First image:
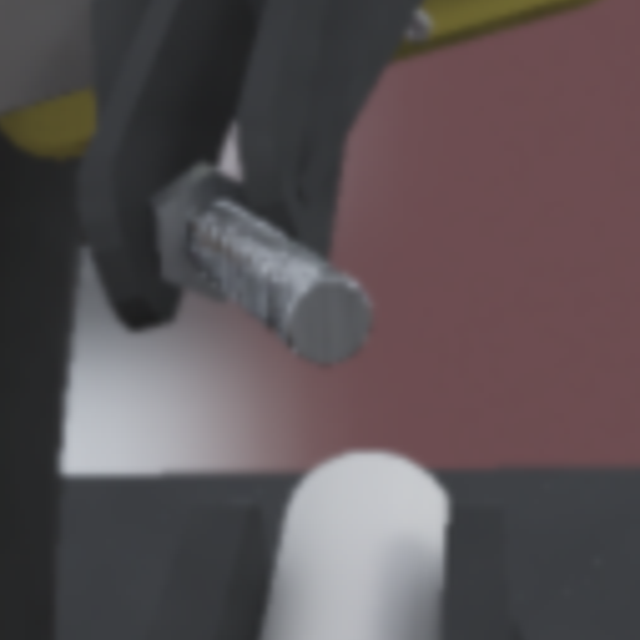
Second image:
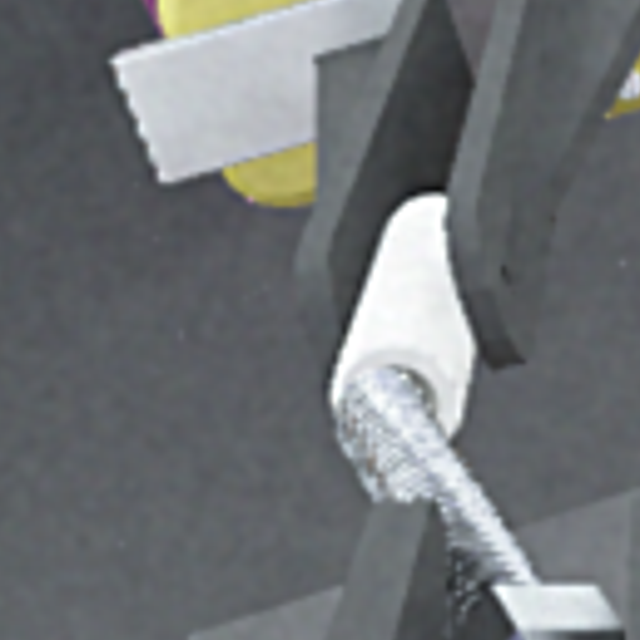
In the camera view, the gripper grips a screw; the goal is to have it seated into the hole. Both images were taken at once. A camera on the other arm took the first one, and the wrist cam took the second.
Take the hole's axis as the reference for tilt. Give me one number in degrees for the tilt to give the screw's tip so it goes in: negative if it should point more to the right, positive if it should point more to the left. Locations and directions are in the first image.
+19.4°
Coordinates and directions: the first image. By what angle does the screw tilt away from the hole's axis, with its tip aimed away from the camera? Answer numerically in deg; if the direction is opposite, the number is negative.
-9.8
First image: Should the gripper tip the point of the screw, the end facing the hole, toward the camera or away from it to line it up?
Away from it
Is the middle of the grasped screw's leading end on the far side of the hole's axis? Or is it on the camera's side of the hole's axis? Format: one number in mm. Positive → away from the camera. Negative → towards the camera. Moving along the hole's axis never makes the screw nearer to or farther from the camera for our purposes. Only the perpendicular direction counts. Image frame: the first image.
-8.4
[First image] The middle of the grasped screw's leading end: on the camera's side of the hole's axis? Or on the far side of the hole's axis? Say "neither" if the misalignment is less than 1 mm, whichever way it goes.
camera's side
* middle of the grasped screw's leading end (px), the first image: [330, 321]
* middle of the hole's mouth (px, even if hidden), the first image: [370, 528]
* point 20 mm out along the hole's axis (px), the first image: [382, 427]
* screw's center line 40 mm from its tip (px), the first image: [220, 239]
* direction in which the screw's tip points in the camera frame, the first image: [0.33, 0.14, -0.93]
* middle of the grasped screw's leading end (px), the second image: [376, 409]
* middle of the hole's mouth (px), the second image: [397, 402]
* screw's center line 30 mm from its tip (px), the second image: [478, 584]
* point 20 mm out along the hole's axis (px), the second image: [369, 507]
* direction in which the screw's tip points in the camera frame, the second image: [-0.34, -0.30, 0.89]
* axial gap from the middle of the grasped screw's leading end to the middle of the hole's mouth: 20.9 mm
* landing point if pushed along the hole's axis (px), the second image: [405, 308]
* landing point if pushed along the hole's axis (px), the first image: [309, 414]
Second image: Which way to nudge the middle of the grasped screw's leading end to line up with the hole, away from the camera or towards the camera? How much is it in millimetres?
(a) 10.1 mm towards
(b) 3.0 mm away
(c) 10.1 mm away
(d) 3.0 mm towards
c
